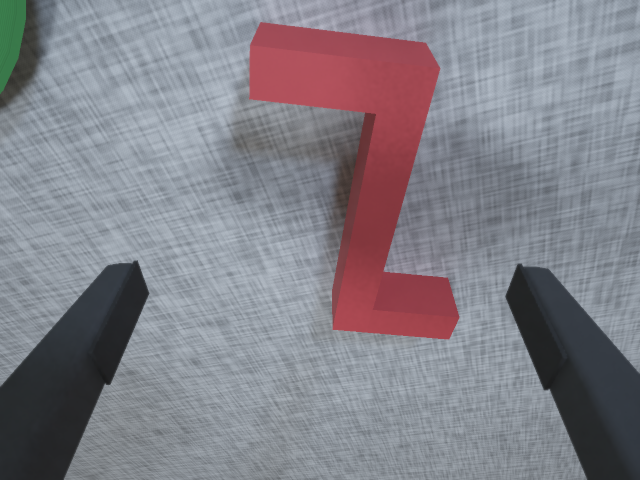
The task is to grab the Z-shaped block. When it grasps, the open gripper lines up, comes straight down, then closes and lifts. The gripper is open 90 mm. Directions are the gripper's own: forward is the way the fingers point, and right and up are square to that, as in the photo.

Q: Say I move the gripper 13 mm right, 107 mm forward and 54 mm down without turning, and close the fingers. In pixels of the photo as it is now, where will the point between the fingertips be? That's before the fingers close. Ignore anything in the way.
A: (351, 206)

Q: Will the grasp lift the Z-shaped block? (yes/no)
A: yes

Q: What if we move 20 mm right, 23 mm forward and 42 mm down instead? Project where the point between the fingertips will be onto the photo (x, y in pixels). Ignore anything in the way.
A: (382, 317)

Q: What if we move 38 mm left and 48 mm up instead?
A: (116, 82)

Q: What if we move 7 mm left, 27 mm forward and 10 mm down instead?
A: (302, 241)

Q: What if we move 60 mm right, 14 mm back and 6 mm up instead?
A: (608, 305)

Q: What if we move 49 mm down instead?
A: (325, 389)

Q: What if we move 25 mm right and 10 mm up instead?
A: (434, 247)

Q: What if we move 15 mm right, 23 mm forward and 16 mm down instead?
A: (375, 263)

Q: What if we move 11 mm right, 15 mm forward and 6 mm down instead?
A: (366, 254)
